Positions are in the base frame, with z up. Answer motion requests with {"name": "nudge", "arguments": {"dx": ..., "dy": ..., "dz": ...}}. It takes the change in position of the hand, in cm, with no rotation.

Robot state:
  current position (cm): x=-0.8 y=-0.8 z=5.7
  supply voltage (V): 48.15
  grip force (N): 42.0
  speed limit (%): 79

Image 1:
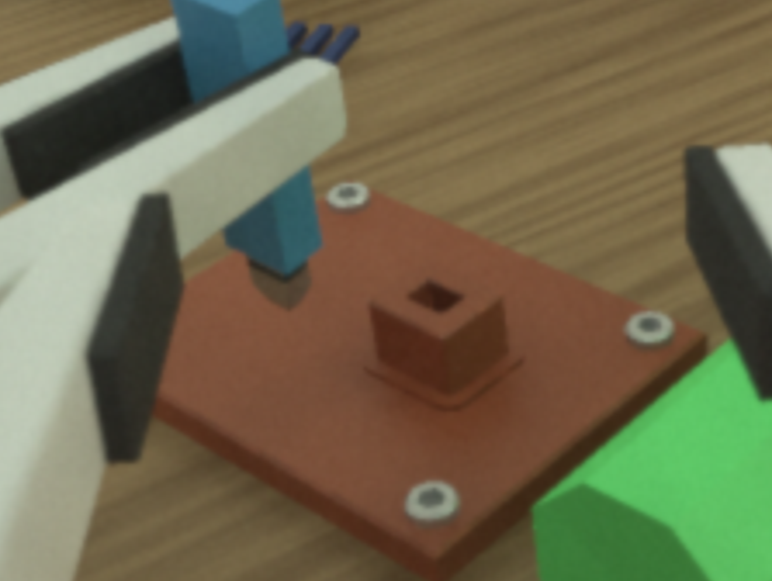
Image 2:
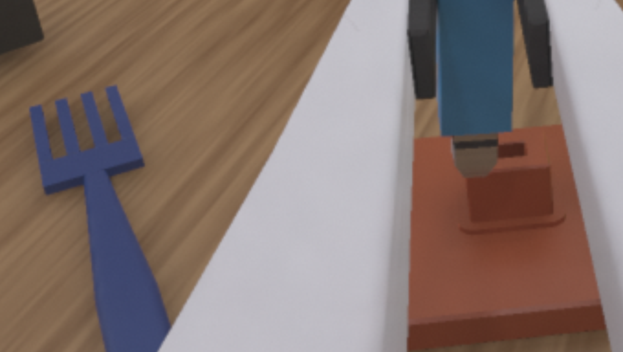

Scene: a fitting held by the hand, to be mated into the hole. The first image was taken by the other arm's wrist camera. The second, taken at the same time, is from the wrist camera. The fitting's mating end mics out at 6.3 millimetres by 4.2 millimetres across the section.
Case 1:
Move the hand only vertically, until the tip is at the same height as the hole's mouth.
{"name": "nudge", "arguments": {"dx": 0.0, "dy": 0.0, "dz": -0.9}}
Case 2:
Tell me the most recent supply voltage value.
48.15 V
